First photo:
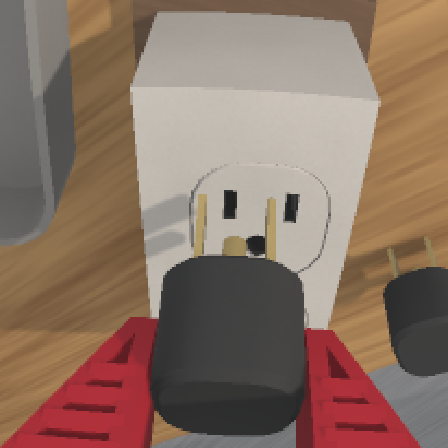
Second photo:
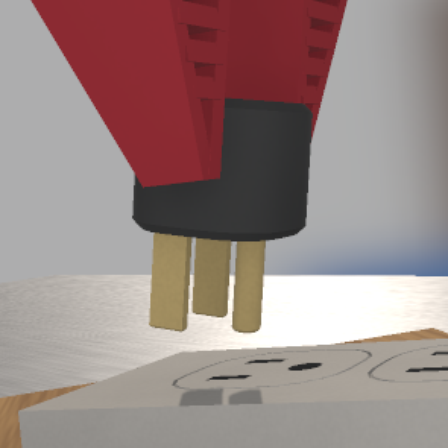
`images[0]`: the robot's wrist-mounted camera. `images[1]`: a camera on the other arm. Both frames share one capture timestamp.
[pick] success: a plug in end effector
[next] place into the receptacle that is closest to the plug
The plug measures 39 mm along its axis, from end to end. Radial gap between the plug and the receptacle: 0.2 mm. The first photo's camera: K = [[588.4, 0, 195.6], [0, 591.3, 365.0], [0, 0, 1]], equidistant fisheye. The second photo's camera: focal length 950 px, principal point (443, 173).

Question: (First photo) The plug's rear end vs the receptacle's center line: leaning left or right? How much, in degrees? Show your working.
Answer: Leading end at (235, 223)
30 mm back along its center line: (229, 363)
If it were straight, that would be at (231, 345)
The difference has a component of 2.9 px left
At about 6.09 px/mm, that's 2.9 / 6.09 = 0.5 mm
Its rear end leans asin(0.5 / 30) = 1° that way, so its leading end points right
Answer: Left, 1 deg
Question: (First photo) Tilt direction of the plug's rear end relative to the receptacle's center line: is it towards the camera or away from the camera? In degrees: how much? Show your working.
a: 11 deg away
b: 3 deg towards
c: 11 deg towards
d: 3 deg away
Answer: If it were straight, the plug would be seen about 40° from end-on
It's seen about 51° from end-on
Its rear end leans 51 - 40 = 11° away from the camera, so its leading end points towards the camera
Answer: a
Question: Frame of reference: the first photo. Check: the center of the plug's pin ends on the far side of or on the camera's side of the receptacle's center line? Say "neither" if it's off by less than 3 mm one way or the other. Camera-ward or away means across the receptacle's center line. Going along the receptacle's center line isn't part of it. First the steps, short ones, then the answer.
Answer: The first photo: leading end at (235, 223), receptacle at (259, 225)
The second photo: leading end at (215, 325), receptacle at (274, 367)
Let g be the gap along the axis, d the offset away from the first photo's camera, and s the offset to the right in the first photo
s ≈ -4.7 mm
In the first photo it looks -0.4 mm out along the axis: 0.65 g + 0.76 d + 0.02 s = -0.4
In the second photo it looks 8.4 mm out along the axis: 0.98 g - 0.08 d + 0.16 s = 8.4
Solving: g = 8.7 mm, d = -7.8 mm
Answer: Camera's side
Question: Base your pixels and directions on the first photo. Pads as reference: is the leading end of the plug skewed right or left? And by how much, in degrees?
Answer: Left, 1 deg
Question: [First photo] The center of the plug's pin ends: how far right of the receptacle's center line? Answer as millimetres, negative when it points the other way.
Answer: -4.7
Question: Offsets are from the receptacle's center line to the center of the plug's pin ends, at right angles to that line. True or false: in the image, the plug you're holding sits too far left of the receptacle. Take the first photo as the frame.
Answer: True
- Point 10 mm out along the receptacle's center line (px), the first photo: (259, 257)
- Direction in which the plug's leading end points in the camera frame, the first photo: [0.07, -0.90, 0.43]
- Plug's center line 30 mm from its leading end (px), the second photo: (225, 150)
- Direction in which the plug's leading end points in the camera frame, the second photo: [-0.07, 1.00, 0.06]
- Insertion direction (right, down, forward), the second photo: [0.11, 0.99, 0.00]
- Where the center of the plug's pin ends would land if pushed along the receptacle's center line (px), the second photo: (220, 376)
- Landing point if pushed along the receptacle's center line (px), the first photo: (236, 196)
